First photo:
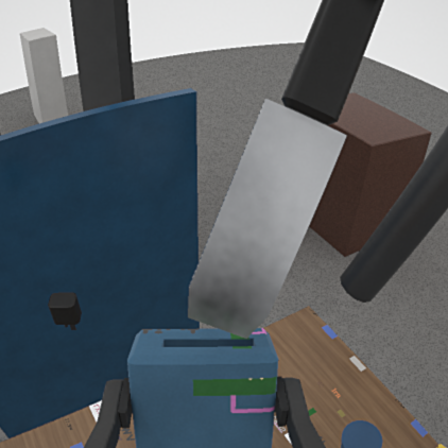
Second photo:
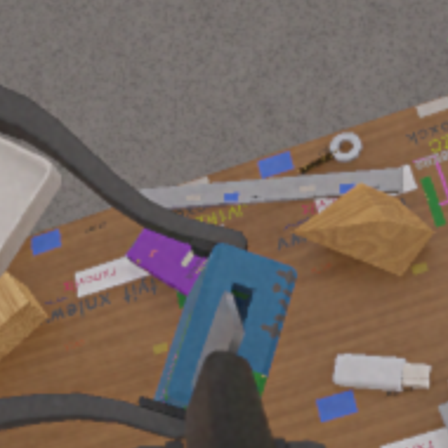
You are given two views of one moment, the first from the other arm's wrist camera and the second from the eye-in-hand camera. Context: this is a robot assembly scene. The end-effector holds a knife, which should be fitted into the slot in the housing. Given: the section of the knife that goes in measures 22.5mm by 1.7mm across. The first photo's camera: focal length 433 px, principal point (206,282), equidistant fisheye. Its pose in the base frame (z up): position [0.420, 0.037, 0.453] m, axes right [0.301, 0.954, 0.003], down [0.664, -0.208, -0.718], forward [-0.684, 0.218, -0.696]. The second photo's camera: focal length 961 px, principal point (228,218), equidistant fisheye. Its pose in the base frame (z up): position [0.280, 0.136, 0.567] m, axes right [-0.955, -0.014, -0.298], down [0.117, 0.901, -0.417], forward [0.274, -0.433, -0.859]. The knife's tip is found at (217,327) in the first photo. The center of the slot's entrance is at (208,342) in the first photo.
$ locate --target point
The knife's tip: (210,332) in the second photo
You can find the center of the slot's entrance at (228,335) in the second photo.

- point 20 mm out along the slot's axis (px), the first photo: (208,275)
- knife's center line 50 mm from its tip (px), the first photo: (291,152)
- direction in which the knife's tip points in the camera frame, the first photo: [-0.37, 0.89, 0.26]
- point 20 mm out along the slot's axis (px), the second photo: (243,318)
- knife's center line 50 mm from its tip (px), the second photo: (216,378)
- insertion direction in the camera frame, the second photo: [-0.16, 0.30, 0.94]
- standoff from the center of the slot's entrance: 6.6 mm
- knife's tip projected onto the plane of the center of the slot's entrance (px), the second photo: (206,337)
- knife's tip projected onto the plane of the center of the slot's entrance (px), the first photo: (217,349)
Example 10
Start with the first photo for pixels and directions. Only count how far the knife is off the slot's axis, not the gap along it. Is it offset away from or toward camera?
Toward
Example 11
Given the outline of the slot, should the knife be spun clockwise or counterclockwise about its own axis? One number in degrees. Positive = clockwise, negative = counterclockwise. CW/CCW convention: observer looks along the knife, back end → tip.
0
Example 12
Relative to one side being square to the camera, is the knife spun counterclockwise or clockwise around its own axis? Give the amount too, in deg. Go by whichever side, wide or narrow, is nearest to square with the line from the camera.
counterclockwise, 10°
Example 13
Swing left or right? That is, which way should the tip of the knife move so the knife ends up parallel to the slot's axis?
right
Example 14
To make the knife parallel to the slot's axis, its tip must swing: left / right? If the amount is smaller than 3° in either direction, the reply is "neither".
right
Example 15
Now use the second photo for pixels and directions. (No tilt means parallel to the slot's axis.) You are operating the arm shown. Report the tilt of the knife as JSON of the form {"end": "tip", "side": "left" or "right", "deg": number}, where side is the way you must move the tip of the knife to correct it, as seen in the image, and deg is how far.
{"end": "tip", "side": "left", "deg": 7}
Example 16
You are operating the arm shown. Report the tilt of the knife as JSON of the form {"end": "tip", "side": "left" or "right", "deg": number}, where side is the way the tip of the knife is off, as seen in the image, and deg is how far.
{"end": "tip", "side": "right", "deg": 7}
